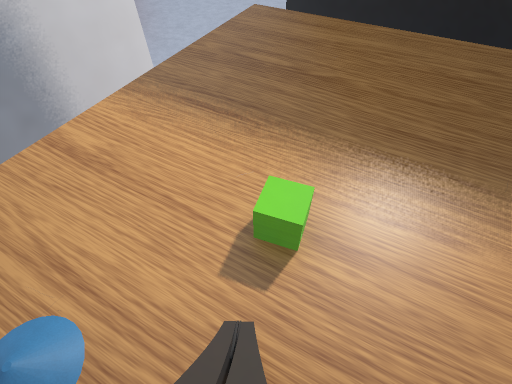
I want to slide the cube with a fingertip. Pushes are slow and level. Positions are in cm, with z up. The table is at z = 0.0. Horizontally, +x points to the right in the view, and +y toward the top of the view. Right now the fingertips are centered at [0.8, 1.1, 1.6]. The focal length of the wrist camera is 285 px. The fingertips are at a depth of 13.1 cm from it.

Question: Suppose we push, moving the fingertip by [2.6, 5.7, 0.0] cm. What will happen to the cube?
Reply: It slides, and turns counterclockwise by about 20° (seen from above).

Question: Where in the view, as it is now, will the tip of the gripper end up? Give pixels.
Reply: [286, 224]

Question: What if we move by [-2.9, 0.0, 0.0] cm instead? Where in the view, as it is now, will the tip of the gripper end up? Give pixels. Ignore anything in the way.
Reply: [176, 329]
